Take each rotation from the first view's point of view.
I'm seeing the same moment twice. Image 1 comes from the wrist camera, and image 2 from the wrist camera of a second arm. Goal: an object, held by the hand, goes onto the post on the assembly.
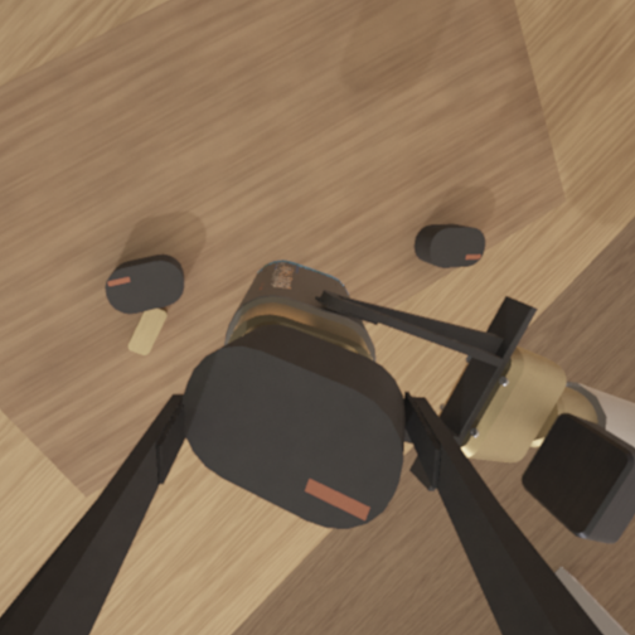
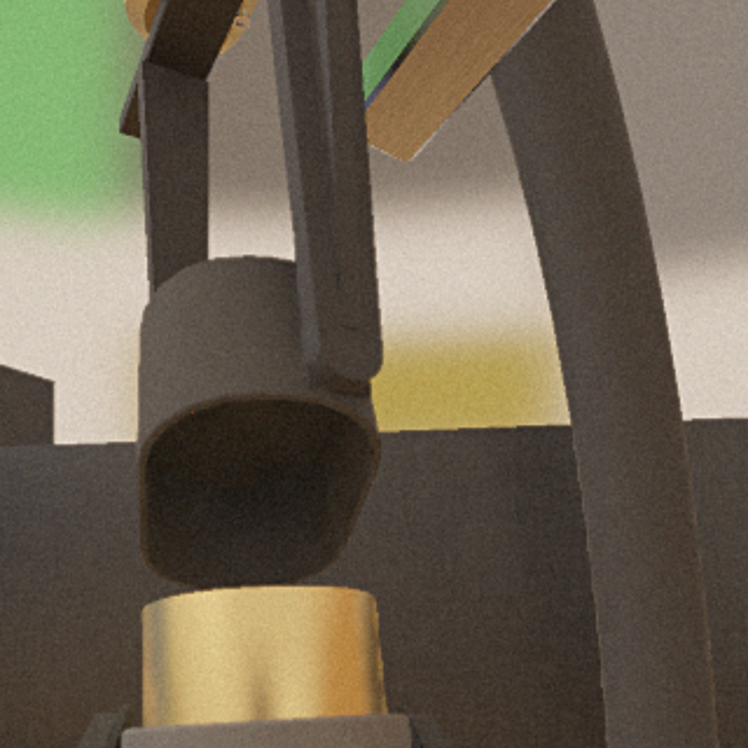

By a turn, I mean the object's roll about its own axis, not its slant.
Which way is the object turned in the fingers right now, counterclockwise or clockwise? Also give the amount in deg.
17 degrees clockwise

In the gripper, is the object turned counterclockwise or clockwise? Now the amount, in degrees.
17 degrees clockwise

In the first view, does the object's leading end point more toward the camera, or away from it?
away
